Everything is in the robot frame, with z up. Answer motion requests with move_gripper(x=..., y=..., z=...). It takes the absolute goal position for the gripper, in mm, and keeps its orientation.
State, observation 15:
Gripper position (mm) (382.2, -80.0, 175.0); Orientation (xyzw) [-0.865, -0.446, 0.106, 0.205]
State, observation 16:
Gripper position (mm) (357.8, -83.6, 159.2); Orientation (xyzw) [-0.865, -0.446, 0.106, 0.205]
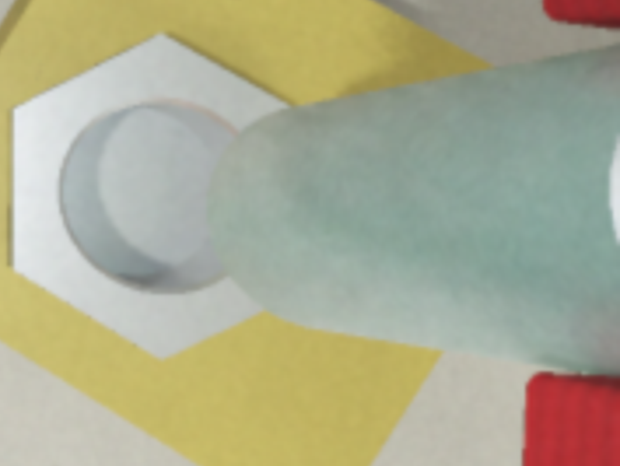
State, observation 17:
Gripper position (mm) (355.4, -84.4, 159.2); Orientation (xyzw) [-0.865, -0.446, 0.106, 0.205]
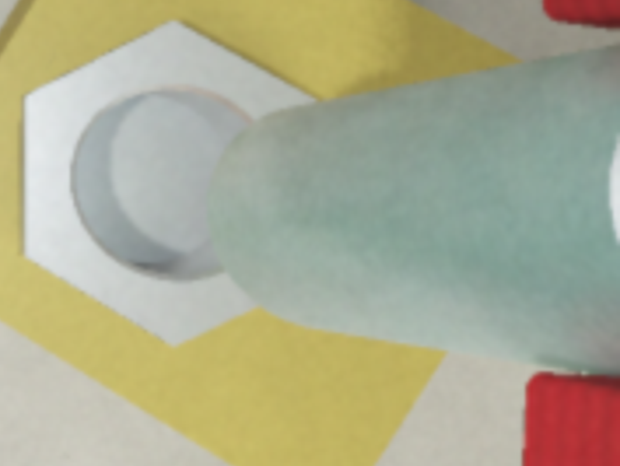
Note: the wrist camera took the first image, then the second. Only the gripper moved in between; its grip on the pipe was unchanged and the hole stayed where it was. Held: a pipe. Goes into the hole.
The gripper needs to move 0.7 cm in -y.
move_gripper(x=355.4, y=-91.4, z=159.2)
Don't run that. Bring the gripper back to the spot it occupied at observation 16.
move_gripper(x=357.8, y=-83.6, z=159.2)
